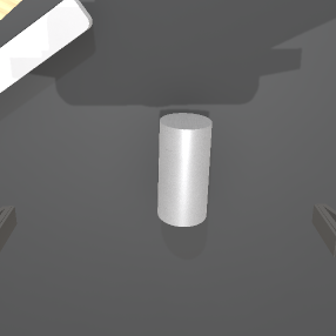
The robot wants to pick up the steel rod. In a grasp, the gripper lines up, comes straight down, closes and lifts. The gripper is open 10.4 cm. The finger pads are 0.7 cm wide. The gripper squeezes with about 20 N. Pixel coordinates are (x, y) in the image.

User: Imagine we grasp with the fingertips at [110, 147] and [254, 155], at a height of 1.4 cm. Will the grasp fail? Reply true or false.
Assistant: false
